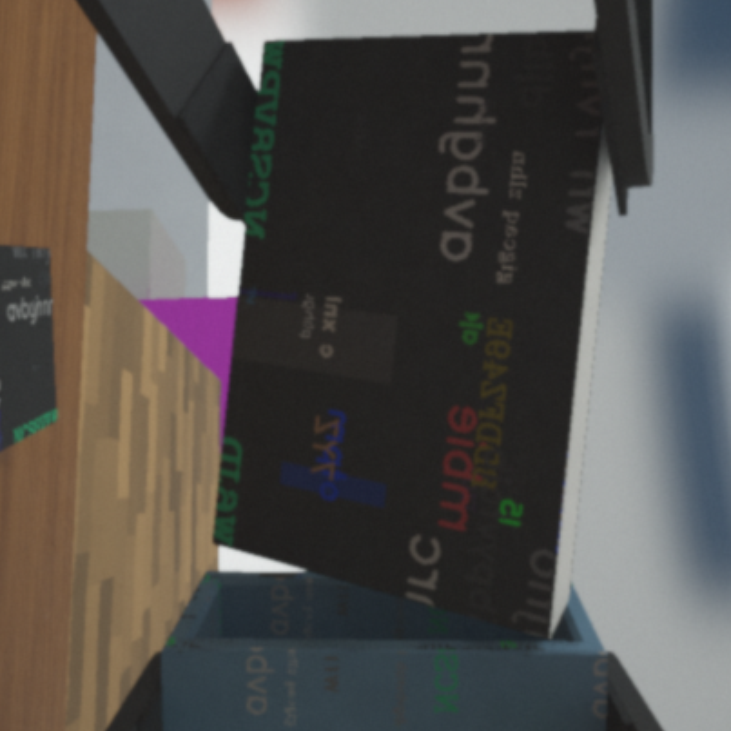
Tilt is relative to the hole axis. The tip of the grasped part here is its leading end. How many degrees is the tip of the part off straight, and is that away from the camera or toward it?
4°, toward the camera
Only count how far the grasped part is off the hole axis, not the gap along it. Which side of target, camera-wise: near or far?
Far.
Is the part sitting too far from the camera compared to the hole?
Yes
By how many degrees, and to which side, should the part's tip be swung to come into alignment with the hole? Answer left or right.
6 degrees, right
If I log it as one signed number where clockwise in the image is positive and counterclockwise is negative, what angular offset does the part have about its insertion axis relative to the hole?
22°
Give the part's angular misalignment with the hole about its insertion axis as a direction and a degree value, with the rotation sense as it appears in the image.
clockwise 22 deg
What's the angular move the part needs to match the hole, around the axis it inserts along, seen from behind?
22 degrees counterclockwise
